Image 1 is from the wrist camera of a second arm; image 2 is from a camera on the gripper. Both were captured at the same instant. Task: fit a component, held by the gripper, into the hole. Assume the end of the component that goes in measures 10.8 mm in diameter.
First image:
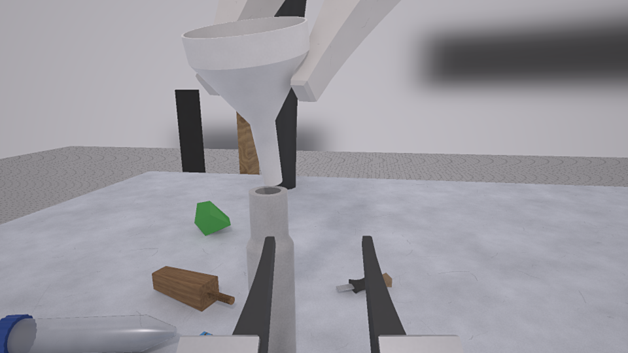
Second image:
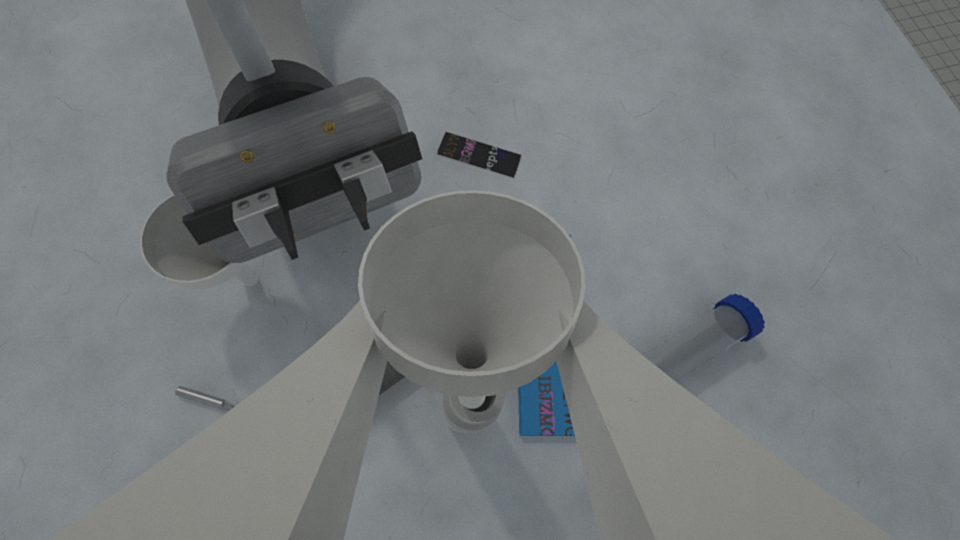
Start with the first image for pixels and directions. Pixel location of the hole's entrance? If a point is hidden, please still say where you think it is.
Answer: (268,190)
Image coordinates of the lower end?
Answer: (273,181)
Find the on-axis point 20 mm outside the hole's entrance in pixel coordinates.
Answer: (266,148)
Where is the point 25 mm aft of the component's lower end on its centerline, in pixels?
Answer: (264,132)
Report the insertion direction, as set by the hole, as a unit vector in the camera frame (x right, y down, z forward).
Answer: [0.01, 0.97, 0.23]
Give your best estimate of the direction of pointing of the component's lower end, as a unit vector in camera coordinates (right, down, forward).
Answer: [0.10, 0.86, 0.50]
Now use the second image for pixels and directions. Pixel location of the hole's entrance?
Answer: (477,392)
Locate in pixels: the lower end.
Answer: (471,395)
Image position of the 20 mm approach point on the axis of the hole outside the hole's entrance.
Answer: (482,386)
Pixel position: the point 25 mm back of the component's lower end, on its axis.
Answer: (471,361)
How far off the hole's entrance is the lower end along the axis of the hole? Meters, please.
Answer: 0.005 m
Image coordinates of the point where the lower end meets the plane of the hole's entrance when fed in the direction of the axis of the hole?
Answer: (471,396)
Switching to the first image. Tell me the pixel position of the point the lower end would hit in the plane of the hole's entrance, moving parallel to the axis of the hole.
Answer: (273,190)
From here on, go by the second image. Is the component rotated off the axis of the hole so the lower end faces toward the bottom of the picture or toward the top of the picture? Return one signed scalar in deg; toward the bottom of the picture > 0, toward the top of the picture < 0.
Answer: 17
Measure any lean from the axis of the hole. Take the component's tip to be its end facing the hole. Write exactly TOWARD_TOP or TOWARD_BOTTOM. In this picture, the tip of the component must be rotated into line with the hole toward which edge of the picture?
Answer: TOWARD_TOP
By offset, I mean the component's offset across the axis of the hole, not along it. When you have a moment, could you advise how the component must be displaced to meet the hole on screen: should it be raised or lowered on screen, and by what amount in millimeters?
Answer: Raised, 1 mm
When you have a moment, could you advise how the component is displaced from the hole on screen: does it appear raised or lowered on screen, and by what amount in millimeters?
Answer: Lowered, 1 mm
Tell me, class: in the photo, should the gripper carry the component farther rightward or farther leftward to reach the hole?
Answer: It should carry it farther rightward.
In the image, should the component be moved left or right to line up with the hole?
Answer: Right
